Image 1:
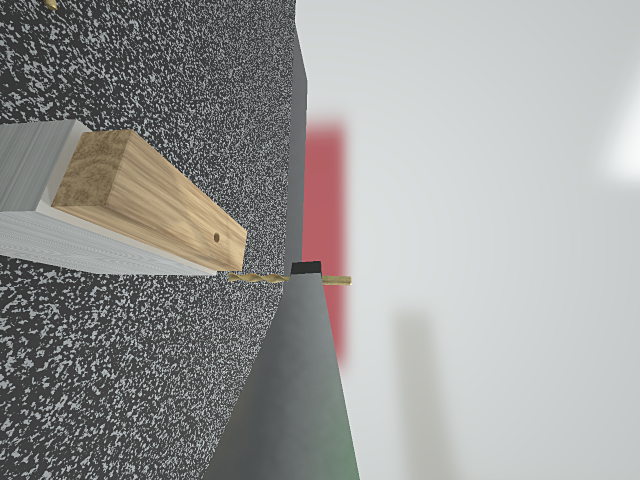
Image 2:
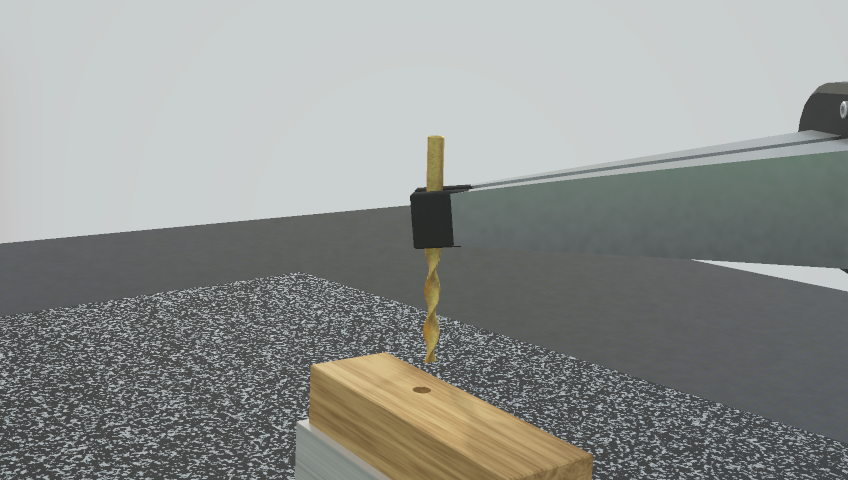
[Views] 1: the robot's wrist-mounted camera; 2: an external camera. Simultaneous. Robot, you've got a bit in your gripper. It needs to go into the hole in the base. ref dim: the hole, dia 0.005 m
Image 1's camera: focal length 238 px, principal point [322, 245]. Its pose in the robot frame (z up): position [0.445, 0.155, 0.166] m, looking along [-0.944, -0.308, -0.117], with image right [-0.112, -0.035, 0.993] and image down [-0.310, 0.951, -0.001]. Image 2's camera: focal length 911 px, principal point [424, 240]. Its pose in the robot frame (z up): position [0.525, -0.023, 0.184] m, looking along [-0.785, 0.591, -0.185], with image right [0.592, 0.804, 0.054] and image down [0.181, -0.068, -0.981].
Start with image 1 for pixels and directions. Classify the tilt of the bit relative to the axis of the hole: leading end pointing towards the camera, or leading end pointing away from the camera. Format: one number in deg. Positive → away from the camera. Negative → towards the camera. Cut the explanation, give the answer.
-3
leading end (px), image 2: [430, 361]
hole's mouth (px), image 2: [421, 390]
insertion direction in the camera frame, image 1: [-0.99, 0.00, 0.12]
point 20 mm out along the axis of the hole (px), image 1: [256, 237]
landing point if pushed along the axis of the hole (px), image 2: [430, 361]
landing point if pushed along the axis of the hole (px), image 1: [229, 276]
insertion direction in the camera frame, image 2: [-0.05, 0.98, 0.19]
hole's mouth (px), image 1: [216, 237]
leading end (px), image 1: [229, 276]
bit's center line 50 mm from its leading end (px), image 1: [322, 280]
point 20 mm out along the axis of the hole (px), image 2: [425, 317]
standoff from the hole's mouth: 0.2 mm
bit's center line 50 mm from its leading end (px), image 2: [434, 189]

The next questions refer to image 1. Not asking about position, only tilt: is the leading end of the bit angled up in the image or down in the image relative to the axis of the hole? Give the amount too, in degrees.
up, 1°

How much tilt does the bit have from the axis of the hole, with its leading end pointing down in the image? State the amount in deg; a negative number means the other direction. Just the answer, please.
-1

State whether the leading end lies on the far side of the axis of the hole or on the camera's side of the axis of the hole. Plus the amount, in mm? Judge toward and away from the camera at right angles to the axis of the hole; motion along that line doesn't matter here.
far side, 13.0 mm

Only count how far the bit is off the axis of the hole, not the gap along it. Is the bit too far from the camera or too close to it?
Too far from the camera, by 13.0 mm.
